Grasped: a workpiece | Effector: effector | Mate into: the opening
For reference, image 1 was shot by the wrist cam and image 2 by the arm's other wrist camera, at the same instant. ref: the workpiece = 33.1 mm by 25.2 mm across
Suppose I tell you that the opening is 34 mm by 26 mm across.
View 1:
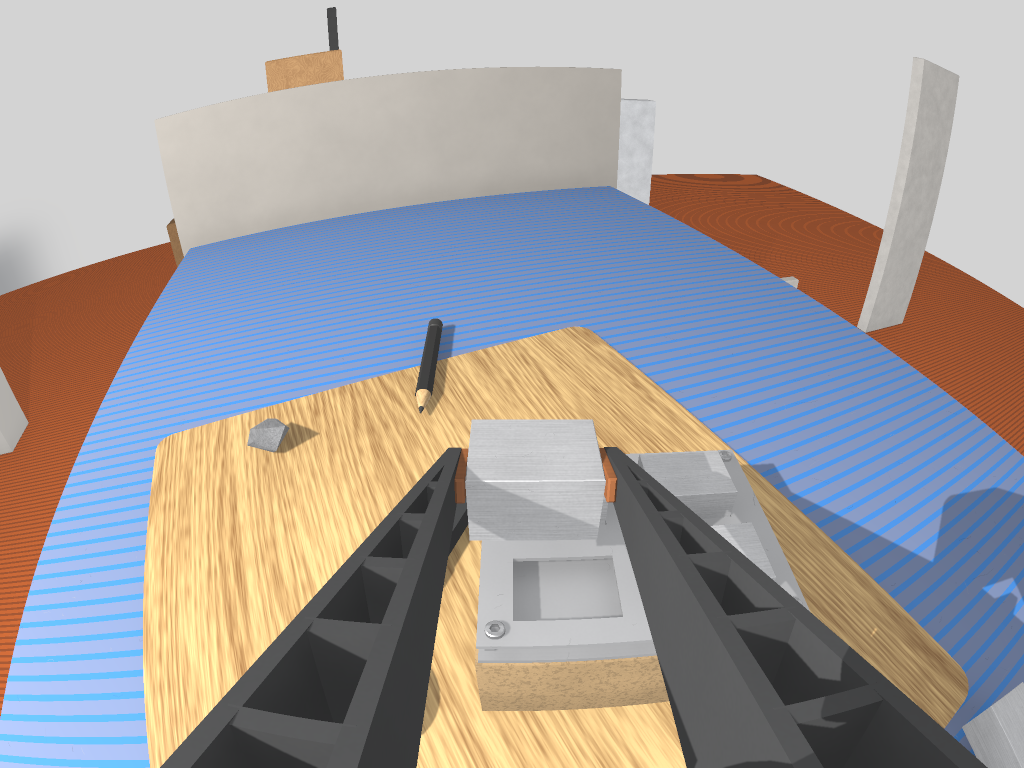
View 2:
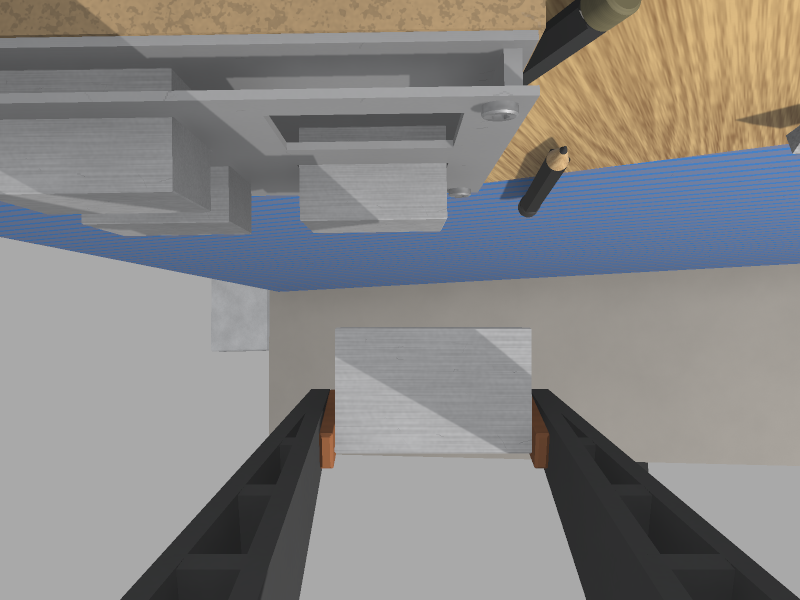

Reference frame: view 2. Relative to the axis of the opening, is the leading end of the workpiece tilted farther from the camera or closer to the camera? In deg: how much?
farther, 0.8 deg
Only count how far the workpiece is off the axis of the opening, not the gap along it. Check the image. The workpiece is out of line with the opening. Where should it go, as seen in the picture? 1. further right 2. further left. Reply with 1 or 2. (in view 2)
2
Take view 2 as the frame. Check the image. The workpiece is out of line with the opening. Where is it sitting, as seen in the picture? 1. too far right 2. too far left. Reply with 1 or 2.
1
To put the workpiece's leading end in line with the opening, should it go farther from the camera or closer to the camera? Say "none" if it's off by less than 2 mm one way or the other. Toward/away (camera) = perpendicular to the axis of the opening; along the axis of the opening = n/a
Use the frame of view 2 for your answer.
none
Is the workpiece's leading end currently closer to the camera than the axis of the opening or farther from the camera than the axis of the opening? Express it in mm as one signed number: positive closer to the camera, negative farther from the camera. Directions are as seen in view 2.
0
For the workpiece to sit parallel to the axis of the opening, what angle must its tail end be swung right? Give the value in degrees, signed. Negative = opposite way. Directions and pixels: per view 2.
0.9
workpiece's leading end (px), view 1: [532, 507]
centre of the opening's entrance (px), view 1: [565, 587]
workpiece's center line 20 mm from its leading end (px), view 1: [534, 451]
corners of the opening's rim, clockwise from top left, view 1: [513, 558], [612, 555], [623, 616], [513, 621]
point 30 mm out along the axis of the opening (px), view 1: [571, 523]
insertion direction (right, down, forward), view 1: [0.02, 0.86, 0.51]
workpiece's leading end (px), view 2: [430, 327]
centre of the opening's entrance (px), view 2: [367, 133]
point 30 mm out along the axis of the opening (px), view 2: [369, 294]
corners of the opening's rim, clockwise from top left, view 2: [263, 115], [464, 112], [453, 147], [286, 150]
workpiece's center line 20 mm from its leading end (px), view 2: [430, 435]
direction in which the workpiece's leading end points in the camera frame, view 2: [0.00, -1.00, 0.03]
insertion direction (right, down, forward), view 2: [-0.02, -1.00, 0.02]
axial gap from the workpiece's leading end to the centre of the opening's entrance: 36 mm
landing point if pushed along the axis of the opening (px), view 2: [427, 132]
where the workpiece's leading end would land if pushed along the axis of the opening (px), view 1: [531, 587]
